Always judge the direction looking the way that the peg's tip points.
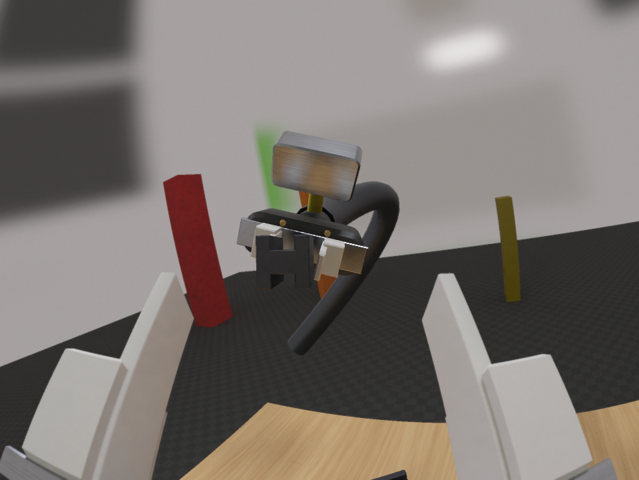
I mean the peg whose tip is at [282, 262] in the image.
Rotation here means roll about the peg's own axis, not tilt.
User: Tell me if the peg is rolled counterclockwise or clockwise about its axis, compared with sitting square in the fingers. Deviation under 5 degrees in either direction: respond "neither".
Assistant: Clockwise
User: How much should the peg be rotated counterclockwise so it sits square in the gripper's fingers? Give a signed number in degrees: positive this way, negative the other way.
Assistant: 14
